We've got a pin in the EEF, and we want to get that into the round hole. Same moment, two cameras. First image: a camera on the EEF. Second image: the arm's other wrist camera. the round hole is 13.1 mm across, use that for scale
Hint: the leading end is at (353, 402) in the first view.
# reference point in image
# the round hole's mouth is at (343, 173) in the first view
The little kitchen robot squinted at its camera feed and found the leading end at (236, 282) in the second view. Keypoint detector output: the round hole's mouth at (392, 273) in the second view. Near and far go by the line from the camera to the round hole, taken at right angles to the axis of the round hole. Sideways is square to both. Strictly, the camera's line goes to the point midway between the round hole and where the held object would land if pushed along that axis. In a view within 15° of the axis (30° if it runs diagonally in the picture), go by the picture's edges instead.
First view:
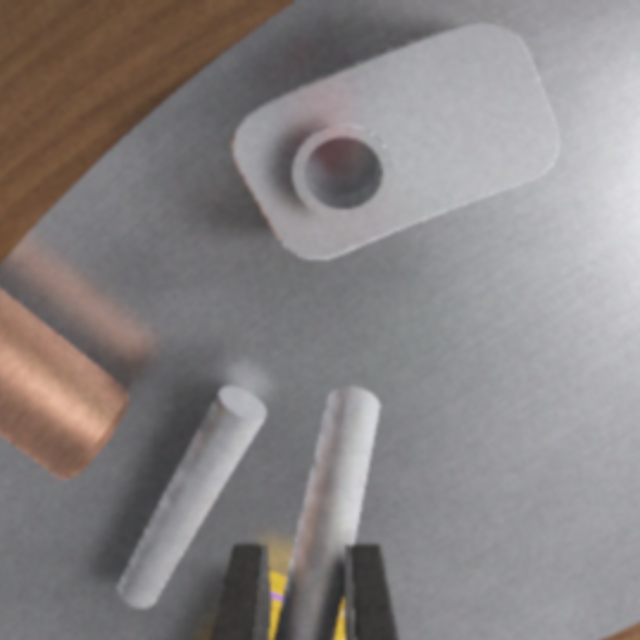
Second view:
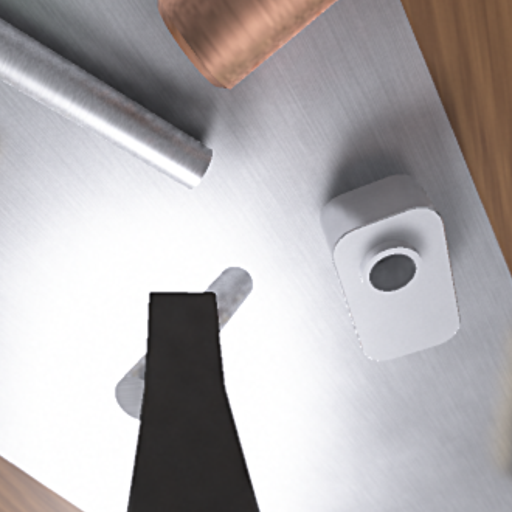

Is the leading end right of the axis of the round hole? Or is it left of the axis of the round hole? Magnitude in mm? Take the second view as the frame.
41.4 mm left
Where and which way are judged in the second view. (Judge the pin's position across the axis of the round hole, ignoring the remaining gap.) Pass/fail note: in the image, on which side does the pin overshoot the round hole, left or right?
Left
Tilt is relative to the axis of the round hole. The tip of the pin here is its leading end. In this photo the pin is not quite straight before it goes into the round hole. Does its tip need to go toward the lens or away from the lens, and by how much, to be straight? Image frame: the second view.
Toward the lens, 21°
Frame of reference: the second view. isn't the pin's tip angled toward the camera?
no
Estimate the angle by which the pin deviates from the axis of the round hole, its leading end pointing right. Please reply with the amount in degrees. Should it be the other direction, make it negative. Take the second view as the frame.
18
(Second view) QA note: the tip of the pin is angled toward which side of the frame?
Right
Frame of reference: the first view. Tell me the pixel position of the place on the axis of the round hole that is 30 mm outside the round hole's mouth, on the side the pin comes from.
(350, 209)
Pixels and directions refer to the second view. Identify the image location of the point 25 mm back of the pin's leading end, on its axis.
(202, 321)
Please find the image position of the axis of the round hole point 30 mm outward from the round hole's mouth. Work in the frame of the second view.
(427, 346)
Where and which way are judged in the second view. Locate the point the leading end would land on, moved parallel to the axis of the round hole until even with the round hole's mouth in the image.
(235, 277)
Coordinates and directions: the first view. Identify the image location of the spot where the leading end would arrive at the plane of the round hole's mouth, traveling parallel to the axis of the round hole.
(353, 396)
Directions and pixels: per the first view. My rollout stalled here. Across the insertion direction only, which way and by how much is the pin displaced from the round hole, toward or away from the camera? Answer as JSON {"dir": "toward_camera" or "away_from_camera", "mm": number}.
{"dir": "away_from_camera", "mm": 44.1}
